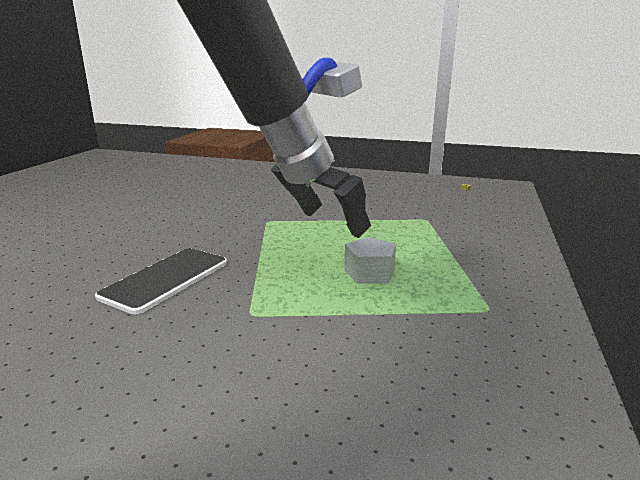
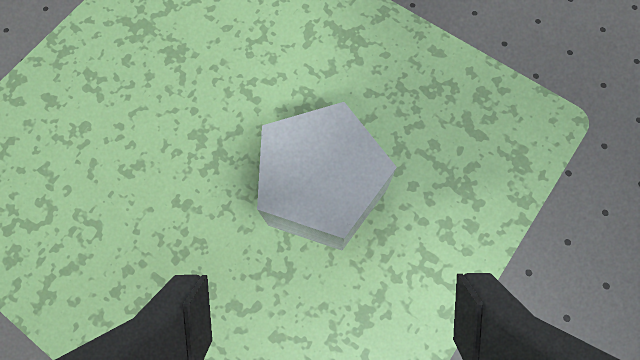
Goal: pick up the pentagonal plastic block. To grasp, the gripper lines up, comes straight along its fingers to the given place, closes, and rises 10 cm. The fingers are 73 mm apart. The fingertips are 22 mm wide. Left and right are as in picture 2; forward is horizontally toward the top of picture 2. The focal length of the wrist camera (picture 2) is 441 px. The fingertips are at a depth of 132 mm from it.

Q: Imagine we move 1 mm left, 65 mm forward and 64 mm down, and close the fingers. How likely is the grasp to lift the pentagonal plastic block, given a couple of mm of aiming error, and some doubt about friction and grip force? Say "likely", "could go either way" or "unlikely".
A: likely

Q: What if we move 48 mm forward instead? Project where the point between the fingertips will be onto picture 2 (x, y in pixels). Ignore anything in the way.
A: (330, 157)

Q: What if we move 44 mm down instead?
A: (331, 309)

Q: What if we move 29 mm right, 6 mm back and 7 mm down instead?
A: (426, 329)

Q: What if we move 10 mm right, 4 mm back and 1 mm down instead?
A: (363, 319)

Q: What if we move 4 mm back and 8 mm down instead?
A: (331, 321)

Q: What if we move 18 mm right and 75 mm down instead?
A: (371, 310)
